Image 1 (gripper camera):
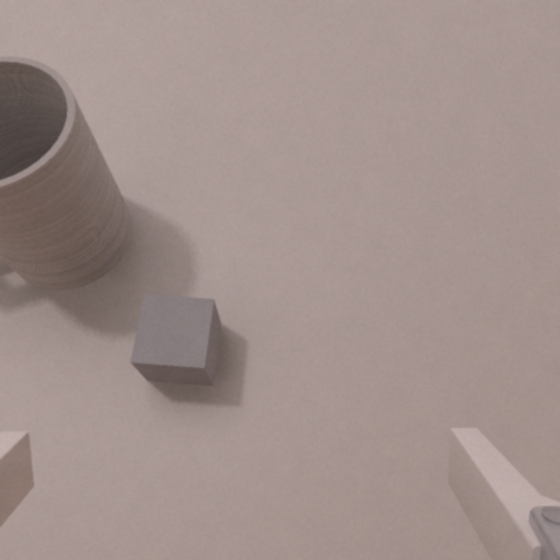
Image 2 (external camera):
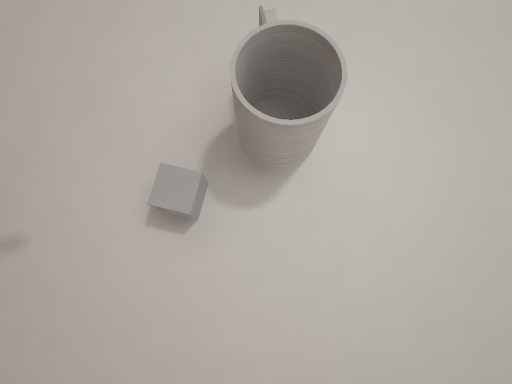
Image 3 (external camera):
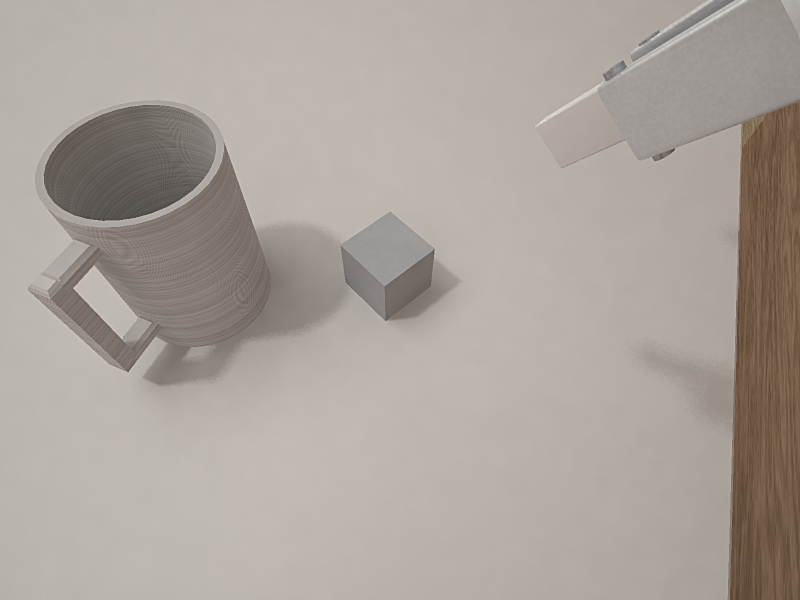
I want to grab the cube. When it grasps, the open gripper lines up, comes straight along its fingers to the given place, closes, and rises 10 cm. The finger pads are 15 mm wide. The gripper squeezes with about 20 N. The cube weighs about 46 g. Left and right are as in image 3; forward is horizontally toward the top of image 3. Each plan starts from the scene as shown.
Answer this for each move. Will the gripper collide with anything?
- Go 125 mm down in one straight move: No.
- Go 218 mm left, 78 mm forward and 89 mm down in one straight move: Yes.
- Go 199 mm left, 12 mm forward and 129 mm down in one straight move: Yes.
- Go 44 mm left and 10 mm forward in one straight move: No.
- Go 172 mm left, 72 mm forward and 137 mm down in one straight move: Yes.
